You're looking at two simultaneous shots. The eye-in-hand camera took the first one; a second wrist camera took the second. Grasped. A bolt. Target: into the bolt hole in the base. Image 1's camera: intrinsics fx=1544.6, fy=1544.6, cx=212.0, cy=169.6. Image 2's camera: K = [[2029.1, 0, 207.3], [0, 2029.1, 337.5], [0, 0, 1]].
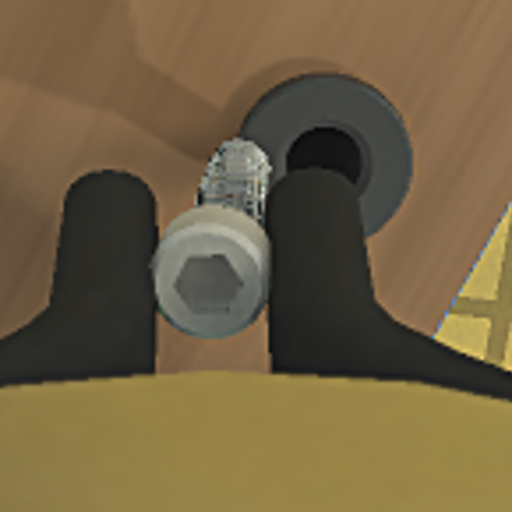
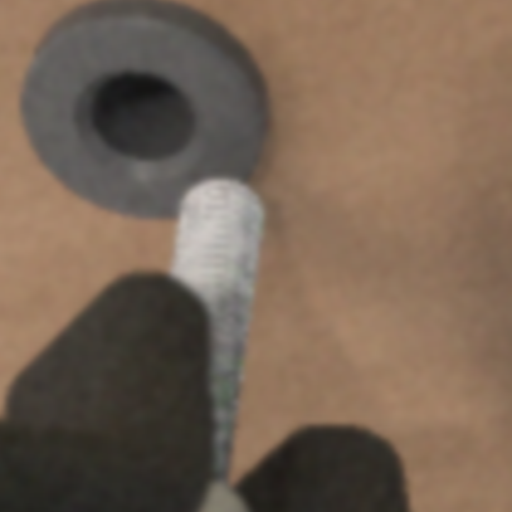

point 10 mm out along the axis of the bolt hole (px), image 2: (110, 213)
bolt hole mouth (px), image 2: (140, 125)
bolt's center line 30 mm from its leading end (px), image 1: (212, 266)
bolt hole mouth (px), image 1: (324, 166)
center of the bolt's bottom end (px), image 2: (223, 209)
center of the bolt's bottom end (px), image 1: (238, 168)
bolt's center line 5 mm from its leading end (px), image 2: (216, 257)
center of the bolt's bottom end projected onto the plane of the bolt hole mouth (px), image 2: (226, 199)
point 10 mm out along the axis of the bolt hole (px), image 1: (332, 194)
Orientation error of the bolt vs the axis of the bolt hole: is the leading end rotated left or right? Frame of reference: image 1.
right
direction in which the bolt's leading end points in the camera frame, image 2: [0.11, -0.71, 0.70]
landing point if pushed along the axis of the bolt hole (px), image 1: (238, 164)
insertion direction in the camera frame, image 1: [0.00, -0.26, 0.96]
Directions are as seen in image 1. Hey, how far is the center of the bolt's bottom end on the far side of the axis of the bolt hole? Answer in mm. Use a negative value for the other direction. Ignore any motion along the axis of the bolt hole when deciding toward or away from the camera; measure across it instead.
-1.7
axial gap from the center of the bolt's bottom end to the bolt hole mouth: 1.2 mm
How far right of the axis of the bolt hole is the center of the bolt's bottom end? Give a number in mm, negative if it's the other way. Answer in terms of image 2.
7.4
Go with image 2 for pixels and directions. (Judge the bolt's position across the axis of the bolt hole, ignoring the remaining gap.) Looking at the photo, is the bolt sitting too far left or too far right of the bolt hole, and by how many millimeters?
Too far right, 7.4 mm
